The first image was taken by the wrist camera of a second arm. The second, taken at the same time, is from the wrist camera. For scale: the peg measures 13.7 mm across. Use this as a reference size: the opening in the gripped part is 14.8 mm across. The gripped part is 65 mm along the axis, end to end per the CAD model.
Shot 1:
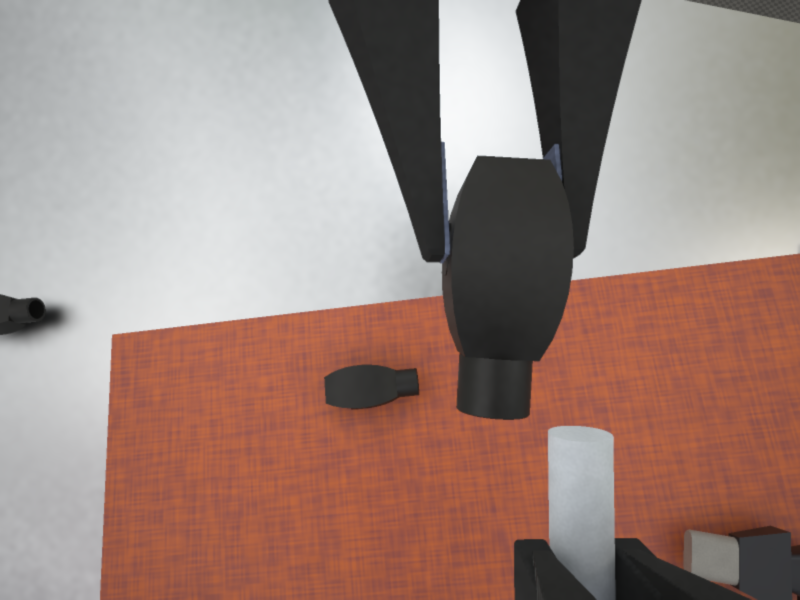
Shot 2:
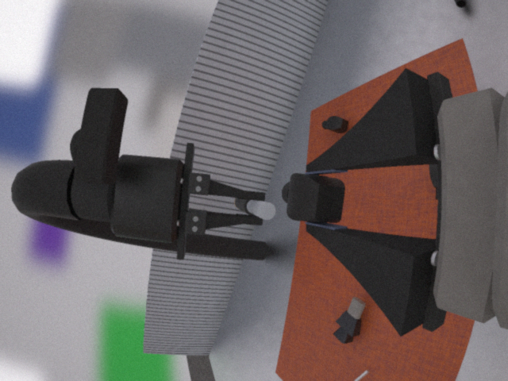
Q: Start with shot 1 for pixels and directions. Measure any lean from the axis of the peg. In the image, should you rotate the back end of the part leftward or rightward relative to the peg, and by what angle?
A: Leftward, 4°
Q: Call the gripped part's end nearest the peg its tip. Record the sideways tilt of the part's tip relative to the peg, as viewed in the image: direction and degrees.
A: Left, 4°
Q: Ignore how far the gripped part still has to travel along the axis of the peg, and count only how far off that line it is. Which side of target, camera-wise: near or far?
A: Far.
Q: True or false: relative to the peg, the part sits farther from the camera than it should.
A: True
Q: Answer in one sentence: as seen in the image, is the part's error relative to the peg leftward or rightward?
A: Its error is leftward.
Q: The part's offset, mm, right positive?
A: -20.4 mm
